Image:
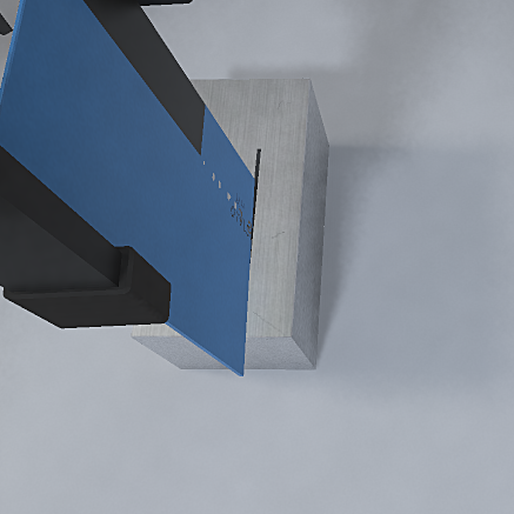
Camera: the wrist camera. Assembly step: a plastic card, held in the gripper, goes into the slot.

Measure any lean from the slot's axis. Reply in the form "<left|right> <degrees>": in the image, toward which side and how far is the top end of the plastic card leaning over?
left 6
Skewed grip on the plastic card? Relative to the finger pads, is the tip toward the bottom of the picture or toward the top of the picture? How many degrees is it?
down, 3°
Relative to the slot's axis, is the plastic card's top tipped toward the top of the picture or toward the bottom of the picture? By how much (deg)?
up, 3°
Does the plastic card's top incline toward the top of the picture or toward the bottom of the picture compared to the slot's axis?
up
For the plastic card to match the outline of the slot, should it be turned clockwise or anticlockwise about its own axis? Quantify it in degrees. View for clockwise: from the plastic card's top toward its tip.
clockwise, 3°
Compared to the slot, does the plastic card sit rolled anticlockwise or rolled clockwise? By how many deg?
anticlockwise, 3°
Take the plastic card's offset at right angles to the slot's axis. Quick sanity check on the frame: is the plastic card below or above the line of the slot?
Below
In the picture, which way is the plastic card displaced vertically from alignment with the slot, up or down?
Down
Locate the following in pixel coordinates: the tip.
(248, 272)
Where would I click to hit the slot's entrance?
(251, 229)
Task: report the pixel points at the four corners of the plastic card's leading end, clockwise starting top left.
(251, 184), (254, 184), (244, 370), (240, 371)
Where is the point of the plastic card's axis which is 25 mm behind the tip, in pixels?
(206, 226)
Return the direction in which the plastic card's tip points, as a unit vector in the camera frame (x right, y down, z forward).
[0.12, 0.35, 0.93]
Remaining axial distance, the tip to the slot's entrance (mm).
23.5 mm
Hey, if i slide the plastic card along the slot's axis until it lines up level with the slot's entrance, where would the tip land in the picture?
(270, 302)
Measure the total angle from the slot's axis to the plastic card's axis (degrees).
6°
